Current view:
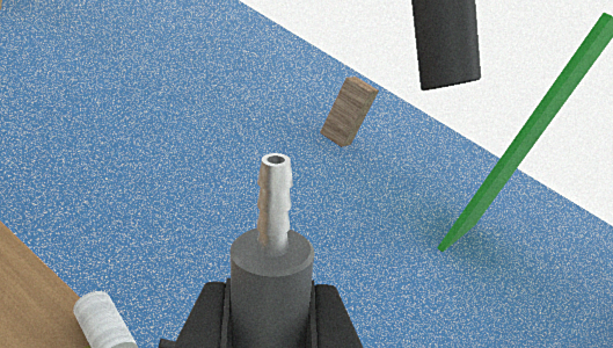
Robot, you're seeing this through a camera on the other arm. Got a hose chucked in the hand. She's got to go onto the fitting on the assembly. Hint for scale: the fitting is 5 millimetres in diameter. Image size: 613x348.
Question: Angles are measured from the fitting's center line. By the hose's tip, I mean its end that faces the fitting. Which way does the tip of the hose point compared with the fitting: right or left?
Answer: Right
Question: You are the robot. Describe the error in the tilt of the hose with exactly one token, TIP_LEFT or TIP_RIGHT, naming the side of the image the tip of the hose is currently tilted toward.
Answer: TIP_RIGHT
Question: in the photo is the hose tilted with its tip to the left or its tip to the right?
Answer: right
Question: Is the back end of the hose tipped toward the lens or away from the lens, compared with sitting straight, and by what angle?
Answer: Away from the lens, 19°
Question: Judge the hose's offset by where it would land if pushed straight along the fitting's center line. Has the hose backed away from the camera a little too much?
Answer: Yes
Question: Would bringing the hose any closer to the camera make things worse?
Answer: No
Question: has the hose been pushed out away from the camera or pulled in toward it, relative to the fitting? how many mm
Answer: pushed out away from the camera, 24 mm
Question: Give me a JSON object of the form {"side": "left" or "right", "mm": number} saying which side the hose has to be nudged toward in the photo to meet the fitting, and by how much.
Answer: {"side": "left", "mm": 23}
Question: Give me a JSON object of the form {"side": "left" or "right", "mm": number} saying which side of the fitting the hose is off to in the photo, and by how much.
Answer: {"side": "right", "mm": 23}
